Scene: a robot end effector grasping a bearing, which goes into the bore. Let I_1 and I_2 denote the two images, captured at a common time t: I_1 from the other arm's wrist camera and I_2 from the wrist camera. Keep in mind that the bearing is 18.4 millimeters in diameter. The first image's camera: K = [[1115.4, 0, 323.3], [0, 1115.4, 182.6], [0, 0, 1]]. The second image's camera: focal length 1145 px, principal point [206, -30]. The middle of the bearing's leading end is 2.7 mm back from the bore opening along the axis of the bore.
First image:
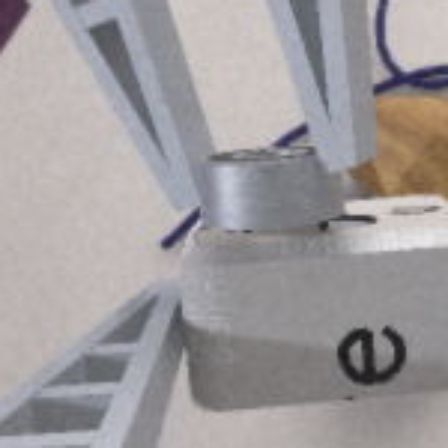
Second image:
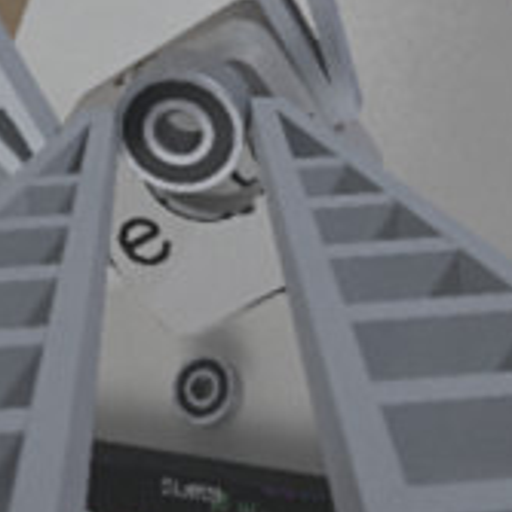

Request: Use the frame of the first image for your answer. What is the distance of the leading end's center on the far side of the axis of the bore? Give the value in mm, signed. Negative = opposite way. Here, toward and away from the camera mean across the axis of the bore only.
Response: -9.6
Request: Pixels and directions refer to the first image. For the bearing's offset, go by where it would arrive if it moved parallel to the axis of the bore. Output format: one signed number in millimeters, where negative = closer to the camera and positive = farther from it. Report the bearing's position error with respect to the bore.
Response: -9.6
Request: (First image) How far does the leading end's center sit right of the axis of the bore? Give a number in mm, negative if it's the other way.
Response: -4.7
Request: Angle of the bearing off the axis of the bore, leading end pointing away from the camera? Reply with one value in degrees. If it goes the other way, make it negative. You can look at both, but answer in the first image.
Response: +2
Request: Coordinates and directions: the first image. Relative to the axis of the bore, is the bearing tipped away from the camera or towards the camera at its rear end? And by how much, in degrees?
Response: 2 deg towards
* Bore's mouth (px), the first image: [310, 224]
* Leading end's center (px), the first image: [273, 216]
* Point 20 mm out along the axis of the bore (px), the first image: [298, 78]
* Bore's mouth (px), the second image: [202, 166]
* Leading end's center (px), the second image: [189, 108]
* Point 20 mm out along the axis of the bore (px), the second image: [179, 238]
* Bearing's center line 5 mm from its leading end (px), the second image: [182, 123]
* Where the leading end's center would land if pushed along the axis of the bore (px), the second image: [192, 100]
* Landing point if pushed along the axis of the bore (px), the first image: [275, 237]
